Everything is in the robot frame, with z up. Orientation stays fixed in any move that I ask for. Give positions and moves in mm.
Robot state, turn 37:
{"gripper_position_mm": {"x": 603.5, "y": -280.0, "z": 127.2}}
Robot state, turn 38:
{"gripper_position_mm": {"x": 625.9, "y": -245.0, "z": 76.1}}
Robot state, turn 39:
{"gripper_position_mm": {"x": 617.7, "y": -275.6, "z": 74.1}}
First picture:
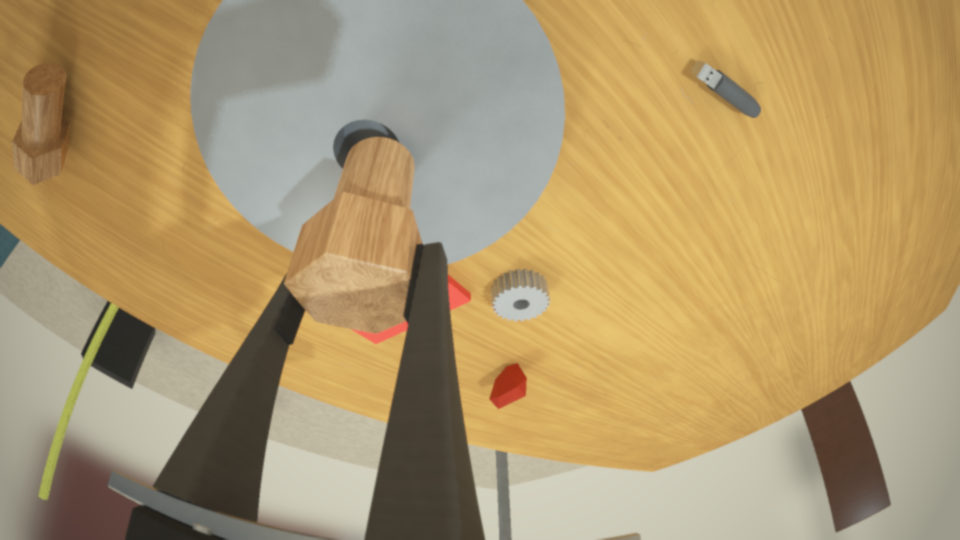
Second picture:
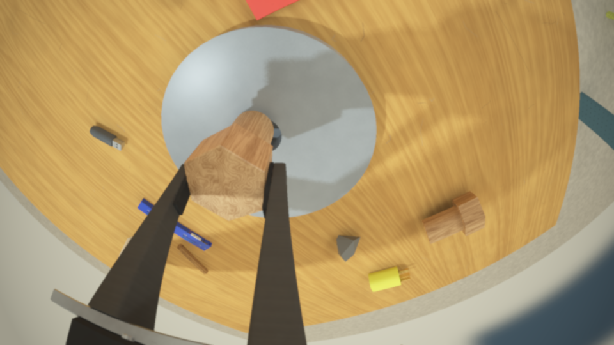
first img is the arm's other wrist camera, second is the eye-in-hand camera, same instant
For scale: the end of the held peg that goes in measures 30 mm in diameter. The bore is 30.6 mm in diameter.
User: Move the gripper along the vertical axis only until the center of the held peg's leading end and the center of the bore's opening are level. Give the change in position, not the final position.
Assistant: {"x": 0.0, "y": 0.0, "z": -3.4}
